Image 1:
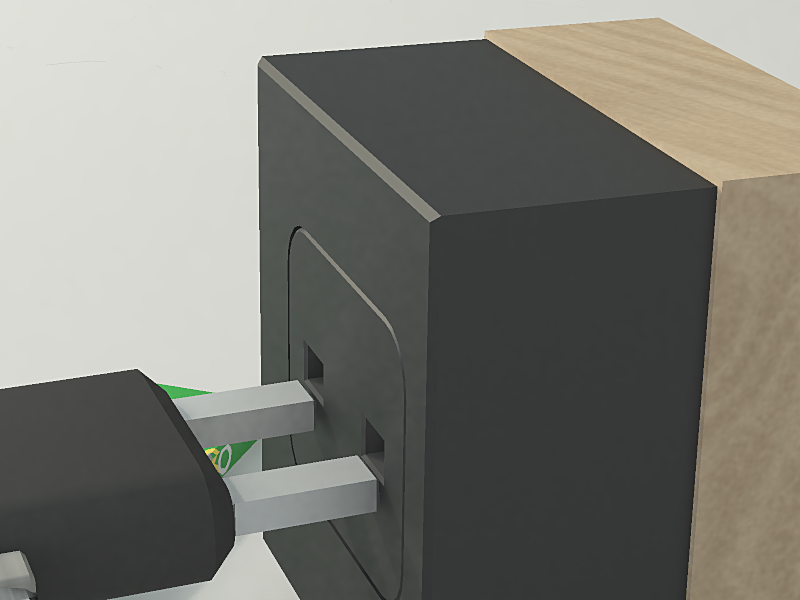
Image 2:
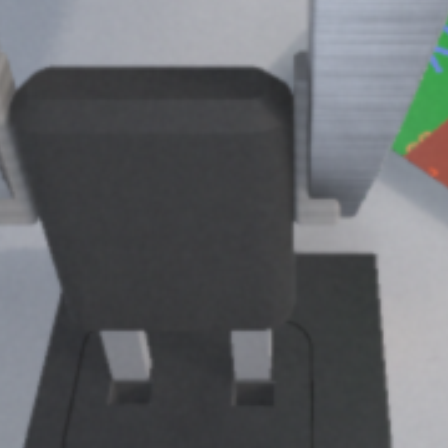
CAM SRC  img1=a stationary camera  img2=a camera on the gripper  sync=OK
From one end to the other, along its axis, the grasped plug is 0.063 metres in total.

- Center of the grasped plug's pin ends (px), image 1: (339, 441)
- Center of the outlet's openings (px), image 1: (341, 409)
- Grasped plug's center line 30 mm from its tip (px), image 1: (86, 483)
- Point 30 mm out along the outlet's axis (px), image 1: (86, 444)
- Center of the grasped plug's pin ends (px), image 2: (192, 372)
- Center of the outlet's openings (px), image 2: (192, 392)
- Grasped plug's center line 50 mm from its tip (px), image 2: (160, 159)
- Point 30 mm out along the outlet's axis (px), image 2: (178, 281)
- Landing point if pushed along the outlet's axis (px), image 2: (193, 374)
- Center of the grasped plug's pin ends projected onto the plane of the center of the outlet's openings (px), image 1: (342, 441)
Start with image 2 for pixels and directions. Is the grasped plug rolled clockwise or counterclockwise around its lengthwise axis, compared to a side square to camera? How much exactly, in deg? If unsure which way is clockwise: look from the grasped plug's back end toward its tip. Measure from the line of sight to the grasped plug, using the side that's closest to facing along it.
Clockwise, 12°
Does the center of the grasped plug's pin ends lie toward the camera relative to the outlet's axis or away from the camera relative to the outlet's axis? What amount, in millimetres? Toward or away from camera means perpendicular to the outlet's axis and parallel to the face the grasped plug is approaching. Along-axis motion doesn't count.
Away, 4 mm
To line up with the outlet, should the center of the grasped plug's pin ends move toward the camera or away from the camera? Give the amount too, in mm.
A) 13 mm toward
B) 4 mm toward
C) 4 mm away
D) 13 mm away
B
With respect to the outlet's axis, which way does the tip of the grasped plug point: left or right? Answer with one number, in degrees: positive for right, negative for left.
1
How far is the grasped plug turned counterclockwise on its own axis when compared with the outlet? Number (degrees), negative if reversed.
0
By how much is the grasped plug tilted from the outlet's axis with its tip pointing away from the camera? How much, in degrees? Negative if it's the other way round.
-1
